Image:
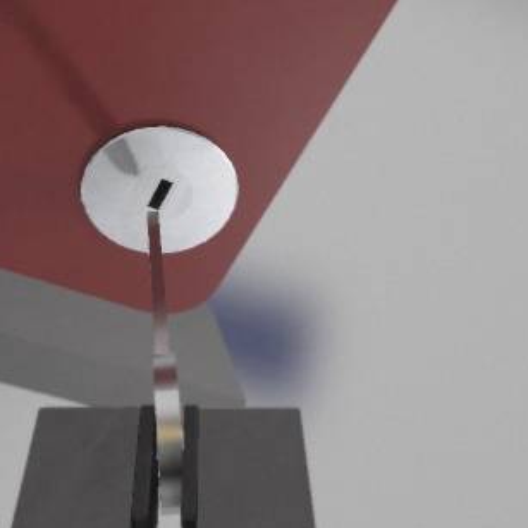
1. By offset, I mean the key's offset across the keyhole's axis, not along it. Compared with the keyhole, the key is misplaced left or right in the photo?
Left
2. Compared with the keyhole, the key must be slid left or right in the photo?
Right
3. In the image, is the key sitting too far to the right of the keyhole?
No
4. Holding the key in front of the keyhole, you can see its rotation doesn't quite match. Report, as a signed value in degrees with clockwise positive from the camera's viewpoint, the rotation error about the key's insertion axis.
-25 degrees
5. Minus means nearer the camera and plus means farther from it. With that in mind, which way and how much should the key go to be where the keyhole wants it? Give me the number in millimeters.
-1 mm
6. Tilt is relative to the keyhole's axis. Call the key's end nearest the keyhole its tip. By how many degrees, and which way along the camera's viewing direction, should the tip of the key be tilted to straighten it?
8° away from the camera
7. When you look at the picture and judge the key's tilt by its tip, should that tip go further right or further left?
The tip should go further right.
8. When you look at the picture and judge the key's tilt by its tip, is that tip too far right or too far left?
The tip is too far left.
